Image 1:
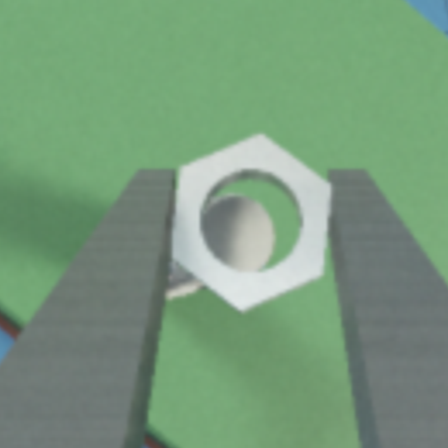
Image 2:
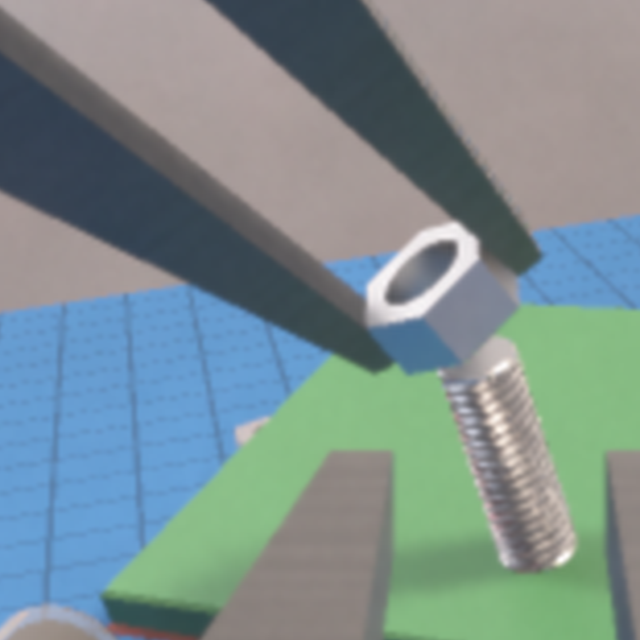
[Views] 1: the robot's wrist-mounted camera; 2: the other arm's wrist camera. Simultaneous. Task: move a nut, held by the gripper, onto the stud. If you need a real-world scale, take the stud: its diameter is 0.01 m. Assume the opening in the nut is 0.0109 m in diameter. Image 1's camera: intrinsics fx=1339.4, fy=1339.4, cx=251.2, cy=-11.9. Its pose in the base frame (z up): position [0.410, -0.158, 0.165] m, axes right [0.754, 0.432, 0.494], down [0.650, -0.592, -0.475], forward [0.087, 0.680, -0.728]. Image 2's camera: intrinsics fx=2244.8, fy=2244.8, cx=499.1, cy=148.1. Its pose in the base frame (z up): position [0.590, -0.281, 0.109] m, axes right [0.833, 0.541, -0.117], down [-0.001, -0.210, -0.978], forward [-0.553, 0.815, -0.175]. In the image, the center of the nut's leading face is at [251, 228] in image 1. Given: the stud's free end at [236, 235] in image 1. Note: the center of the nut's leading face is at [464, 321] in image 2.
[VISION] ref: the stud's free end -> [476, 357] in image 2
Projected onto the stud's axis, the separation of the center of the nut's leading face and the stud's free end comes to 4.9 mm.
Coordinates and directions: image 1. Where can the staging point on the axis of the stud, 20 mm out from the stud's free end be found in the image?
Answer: [302, 213]
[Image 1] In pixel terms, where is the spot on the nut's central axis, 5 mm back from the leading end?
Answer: [251, 223]
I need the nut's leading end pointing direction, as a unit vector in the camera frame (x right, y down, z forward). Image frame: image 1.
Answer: [0.00, 0.28, 0.96]
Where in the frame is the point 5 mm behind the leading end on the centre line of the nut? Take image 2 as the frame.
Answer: [439, 292]
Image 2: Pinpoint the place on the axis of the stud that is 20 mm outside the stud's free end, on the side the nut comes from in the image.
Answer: [428, 212]
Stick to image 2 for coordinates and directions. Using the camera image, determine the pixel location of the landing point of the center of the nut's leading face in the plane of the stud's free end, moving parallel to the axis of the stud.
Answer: [475, 356]
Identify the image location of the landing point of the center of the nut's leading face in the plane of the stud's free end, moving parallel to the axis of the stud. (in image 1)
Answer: [236, 233]
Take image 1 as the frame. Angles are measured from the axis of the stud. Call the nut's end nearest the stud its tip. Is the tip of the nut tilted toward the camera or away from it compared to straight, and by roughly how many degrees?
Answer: Away from the camera, 19°
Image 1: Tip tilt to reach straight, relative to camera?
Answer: 19° toward the camera.
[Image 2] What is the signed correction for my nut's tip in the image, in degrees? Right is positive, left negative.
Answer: -20°
